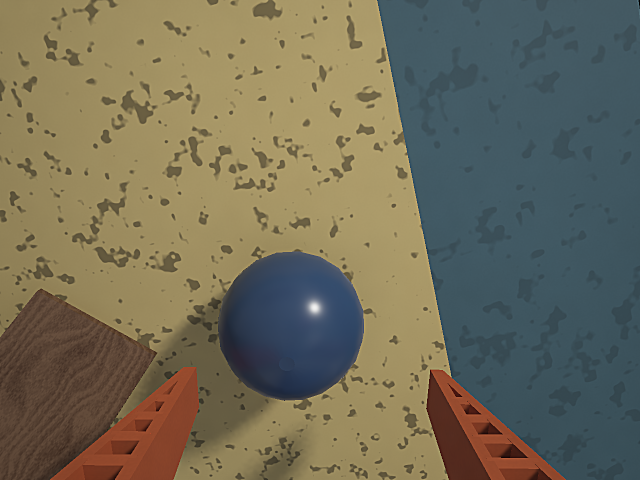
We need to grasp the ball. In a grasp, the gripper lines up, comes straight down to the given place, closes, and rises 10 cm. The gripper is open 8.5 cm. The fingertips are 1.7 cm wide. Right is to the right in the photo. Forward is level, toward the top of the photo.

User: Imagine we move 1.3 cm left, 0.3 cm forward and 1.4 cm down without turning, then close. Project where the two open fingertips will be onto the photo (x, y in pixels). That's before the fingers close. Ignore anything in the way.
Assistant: (173, 358) and (386, 360)

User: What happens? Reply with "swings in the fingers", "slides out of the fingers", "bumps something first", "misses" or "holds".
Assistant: holds

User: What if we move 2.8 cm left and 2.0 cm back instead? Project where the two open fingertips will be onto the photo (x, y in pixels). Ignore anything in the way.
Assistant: (129, 433) and (352, 435)

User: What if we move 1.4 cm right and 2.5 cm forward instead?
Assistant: (230, 326) and (471, 328)

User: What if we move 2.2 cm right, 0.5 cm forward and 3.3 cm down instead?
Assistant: (267, 331) and (459, 333)

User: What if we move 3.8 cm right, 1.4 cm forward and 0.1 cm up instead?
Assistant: (301, 353) and (538, 356)

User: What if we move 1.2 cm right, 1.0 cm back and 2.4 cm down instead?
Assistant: (243, 373) and (440, 375)

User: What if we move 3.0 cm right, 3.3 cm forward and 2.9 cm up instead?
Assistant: (266, 349) and (567, 353)

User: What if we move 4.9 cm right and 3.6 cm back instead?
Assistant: (329, 465) and (544, 467)
